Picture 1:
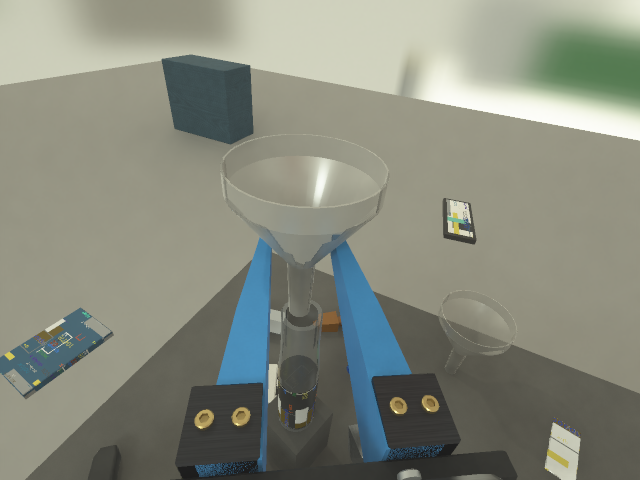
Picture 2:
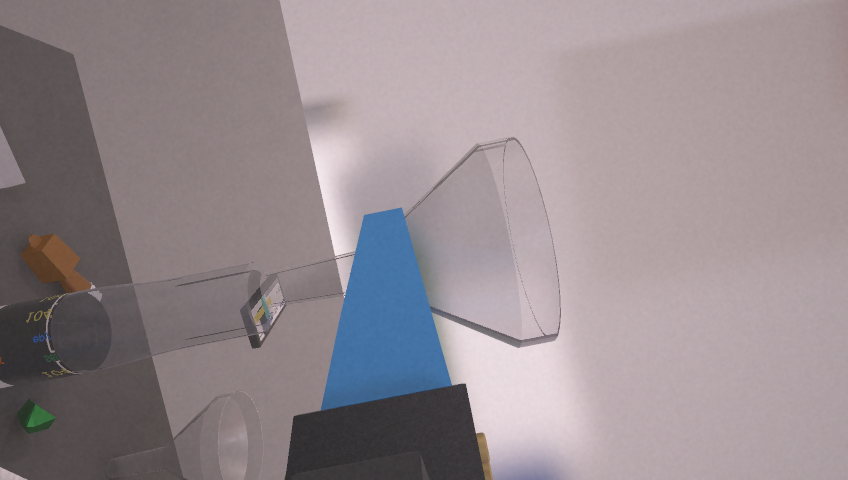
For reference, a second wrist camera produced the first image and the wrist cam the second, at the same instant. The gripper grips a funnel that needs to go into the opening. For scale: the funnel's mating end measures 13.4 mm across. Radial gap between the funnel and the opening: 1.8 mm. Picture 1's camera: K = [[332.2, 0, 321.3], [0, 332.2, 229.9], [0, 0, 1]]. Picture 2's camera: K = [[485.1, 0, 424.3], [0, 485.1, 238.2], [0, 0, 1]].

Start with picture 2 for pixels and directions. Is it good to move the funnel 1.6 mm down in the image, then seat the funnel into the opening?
Yes. It's already straight, so go ahead.
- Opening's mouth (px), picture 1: [302, 313]
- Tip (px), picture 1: [299, 308]
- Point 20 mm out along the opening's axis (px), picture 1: [303, 286]
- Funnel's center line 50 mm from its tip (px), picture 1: [303, 230]
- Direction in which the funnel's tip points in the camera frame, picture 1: [-0.07, 0.81, 0.59]
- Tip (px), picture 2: [267, 290]
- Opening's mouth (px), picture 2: [259, 297]
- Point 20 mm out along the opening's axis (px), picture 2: [323, 284]
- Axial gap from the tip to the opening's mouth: 2.9 mm
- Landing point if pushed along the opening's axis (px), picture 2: [258, 291]
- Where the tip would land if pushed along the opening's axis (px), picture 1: [299, 312]

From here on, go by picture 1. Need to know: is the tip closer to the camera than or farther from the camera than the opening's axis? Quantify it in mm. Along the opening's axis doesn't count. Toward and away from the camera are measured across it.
Farther, 0.6 mm

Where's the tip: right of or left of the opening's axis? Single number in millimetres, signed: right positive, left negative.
-1.6

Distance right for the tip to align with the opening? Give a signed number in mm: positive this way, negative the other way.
1.6
